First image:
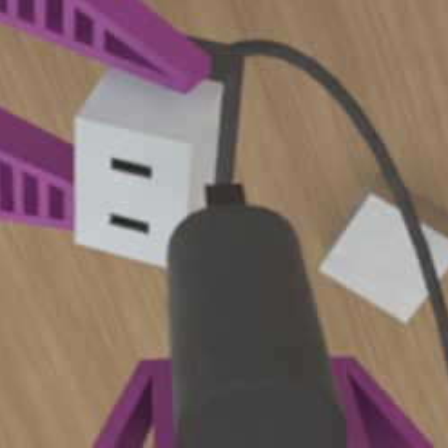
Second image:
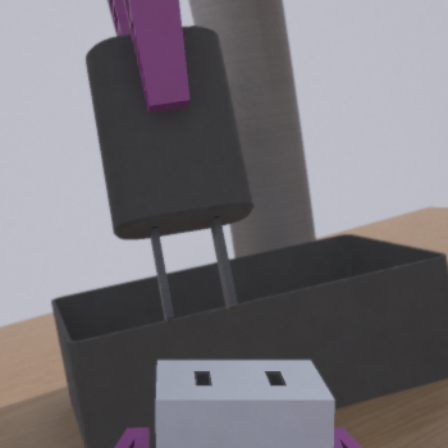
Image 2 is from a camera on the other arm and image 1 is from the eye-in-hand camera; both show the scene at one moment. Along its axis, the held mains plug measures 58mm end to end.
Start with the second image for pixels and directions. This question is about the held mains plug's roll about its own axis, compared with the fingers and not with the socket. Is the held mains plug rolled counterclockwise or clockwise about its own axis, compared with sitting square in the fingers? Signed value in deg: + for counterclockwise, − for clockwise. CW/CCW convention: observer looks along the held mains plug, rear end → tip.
0

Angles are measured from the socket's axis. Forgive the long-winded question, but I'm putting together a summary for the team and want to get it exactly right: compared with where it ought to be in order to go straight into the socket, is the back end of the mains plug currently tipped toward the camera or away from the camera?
Away

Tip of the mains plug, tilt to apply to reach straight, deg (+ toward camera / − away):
-18°

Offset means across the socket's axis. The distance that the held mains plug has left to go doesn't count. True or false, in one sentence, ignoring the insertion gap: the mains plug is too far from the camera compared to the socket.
True, it is too far from the camera.

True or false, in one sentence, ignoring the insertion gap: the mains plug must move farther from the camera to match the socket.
False, it must not move farther from the camera.

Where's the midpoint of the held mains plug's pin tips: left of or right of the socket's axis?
left

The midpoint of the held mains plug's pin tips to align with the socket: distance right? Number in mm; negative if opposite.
7

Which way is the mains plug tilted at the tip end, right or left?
Right

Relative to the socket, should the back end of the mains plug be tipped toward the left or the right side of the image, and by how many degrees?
Toward the right side, 11 degrees

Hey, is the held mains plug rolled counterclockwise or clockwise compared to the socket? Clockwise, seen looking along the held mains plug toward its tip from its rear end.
counterclockwise
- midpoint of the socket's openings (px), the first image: (130, 196)
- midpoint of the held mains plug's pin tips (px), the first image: (222, 220)
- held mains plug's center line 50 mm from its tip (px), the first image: (254, 438)
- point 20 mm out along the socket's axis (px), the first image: (89, 271)
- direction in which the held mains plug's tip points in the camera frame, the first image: [0.01, -0.35, 0.93]
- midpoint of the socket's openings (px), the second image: (239, 378)
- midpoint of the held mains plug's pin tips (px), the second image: (201, 314)
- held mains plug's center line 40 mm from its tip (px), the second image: (166, 125)
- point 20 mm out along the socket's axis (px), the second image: (240, 265)
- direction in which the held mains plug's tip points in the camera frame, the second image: [0.17, 0.96, -0.24]
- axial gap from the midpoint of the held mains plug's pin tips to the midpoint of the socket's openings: 7 mm
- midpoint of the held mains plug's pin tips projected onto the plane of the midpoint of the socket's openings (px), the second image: (201, 347)
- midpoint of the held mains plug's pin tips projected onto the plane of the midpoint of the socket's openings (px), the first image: (233, 195)
